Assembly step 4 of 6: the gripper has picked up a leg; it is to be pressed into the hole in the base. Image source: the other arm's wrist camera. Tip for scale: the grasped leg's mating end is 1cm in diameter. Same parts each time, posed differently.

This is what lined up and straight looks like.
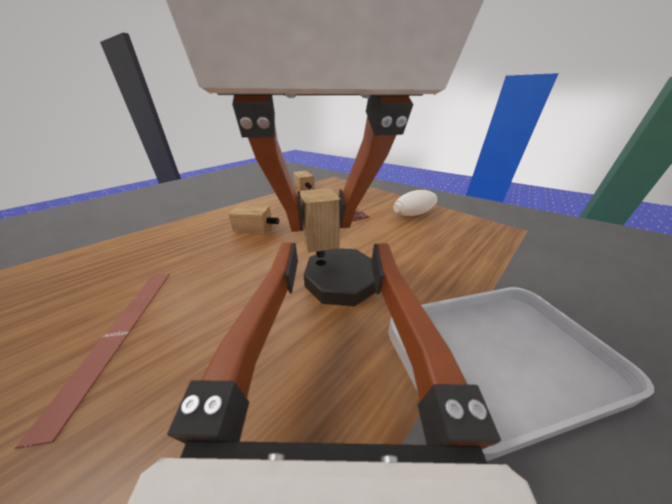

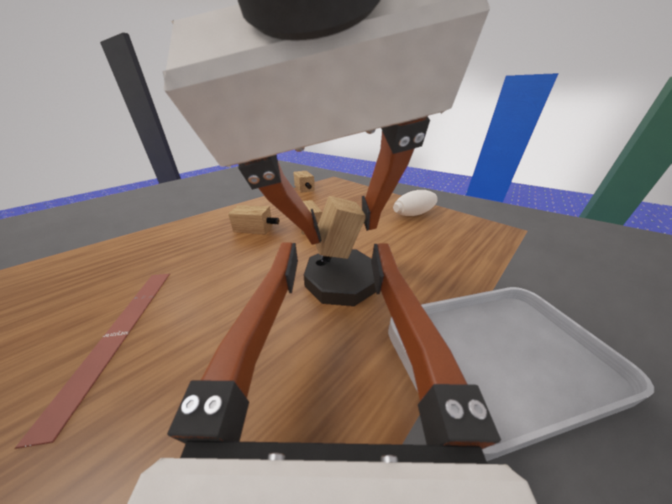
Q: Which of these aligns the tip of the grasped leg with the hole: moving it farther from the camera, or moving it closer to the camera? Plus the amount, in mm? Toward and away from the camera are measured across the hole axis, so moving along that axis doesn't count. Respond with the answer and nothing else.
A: 1.6 mm closer

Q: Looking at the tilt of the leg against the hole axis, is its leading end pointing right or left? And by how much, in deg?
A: 19° left

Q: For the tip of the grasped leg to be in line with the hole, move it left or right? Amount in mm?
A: 4.4 mm left
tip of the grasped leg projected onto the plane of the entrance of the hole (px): (325, 261)

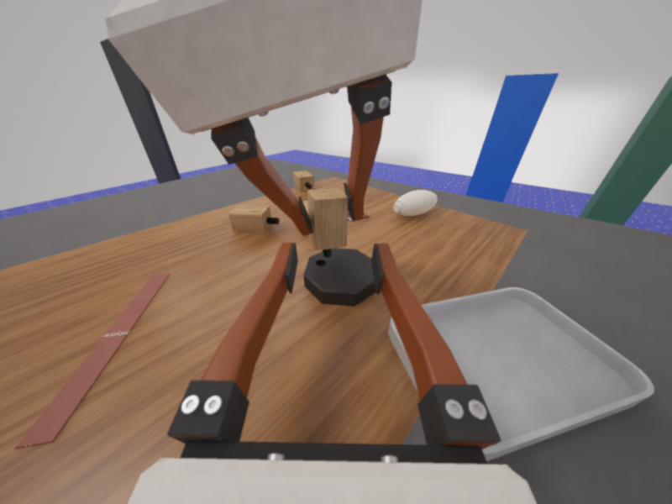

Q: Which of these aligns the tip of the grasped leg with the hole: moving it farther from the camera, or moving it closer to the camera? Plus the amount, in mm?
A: 0.8 mm closer

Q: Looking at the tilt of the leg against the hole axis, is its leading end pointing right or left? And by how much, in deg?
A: 1° left

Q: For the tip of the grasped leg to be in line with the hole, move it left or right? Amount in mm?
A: 6.3 mm left
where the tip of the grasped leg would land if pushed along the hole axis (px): (327, 262)

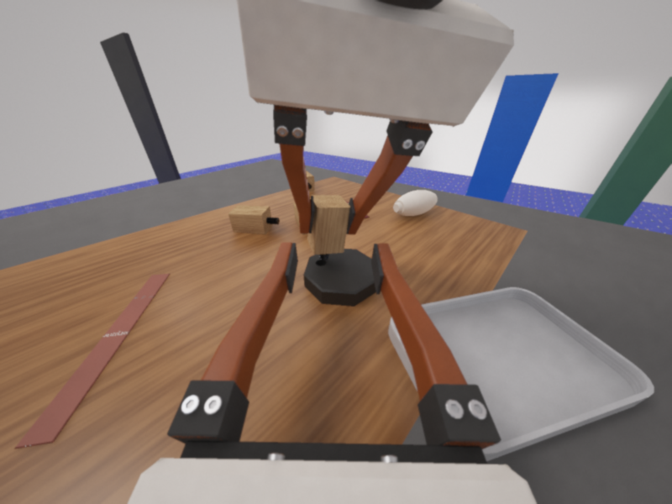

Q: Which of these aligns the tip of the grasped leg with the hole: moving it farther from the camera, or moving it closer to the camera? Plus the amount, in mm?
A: 6.0 mm closer

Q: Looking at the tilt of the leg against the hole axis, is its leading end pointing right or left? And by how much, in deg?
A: 6° left

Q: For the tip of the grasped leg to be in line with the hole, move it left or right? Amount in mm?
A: 3.0 mm left
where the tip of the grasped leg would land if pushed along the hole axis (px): (323, 259)

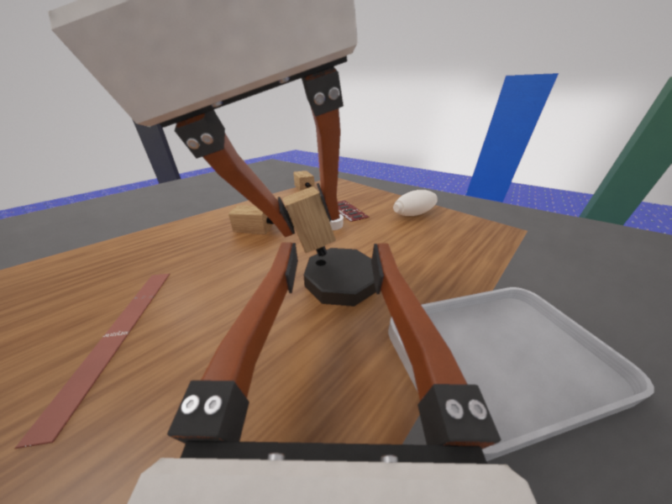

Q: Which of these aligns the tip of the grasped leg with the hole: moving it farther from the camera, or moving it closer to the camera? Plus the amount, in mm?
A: 0.1 mm closer

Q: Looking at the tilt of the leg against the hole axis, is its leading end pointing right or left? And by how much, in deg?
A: 17° right

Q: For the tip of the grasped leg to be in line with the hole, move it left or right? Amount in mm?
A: 2.0 mm left
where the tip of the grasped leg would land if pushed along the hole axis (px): (322, 262)

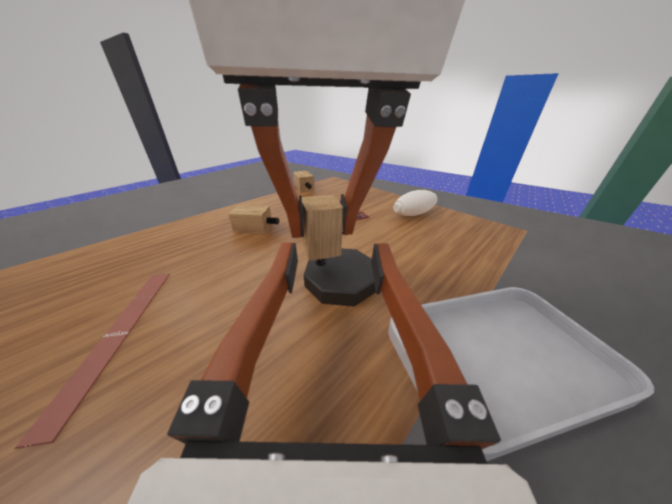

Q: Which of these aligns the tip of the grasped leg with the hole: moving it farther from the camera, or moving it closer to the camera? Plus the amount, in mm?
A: 7.1 mm farther

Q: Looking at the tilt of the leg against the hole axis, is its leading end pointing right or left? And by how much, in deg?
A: 1° left

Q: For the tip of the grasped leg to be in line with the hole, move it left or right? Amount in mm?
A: 0.5 mm left
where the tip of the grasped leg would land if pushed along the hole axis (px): (321, 267)

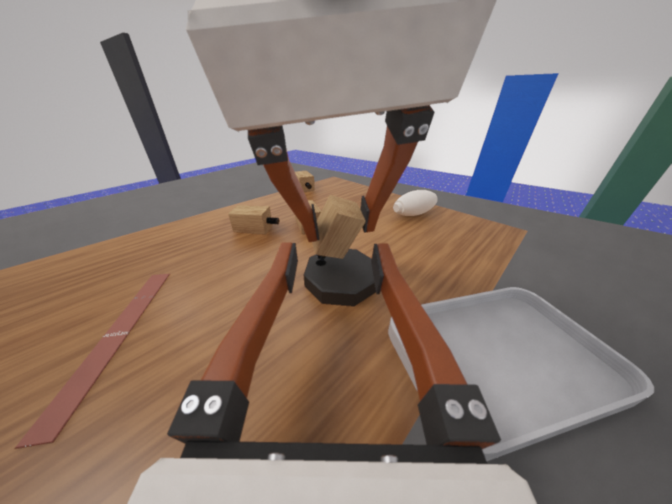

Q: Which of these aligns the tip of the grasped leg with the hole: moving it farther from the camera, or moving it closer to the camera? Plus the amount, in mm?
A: 4.8 mm closer

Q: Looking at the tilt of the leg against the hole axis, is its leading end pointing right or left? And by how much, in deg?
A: 24° left

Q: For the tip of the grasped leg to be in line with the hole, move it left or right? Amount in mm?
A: 0.3 mm right
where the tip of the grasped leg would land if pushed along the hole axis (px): (320, 260)

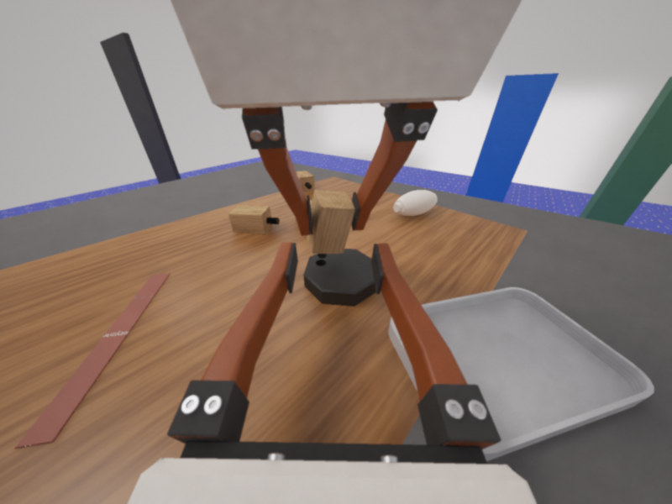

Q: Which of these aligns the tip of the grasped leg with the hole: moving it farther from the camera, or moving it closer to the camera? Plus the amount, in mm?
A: 1.2 mm farther

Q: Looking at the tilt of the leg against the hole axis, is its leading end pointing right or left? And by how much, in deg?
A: 11° left

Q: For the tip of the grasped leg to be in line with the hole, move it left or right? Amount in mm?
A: 0.8 mm left
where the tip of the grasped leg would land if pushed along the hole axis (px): (321, 263)
